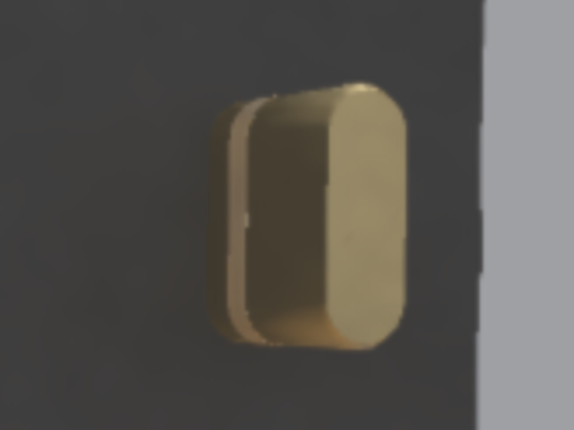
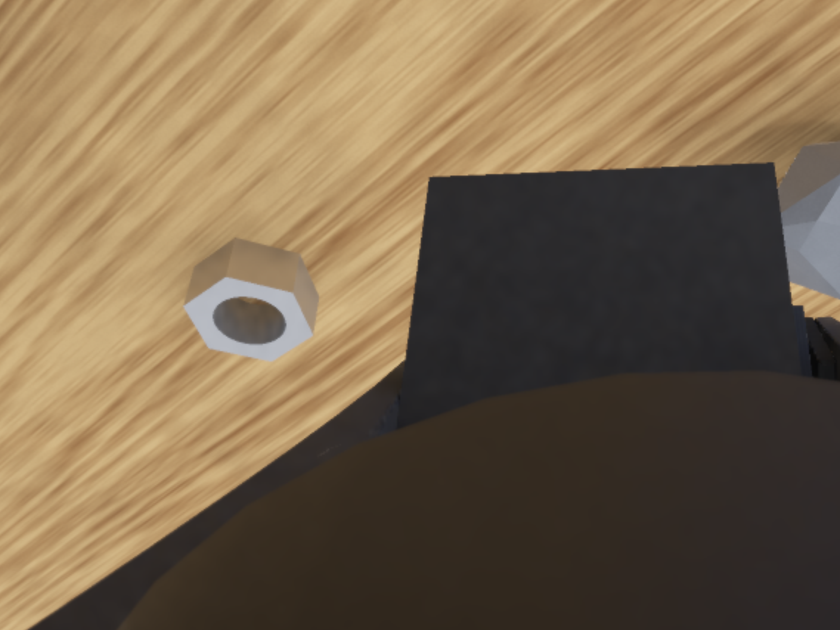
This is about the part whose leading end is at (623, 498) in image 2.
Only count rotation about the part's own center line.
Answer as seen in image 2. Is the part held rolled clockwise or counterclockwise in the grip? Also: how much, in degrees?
clockwise, 4 degrees
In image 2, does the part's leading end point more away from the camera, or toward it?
away
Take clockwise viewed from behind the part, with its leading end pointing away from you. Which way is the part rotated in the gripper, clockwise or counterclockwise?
clockwise
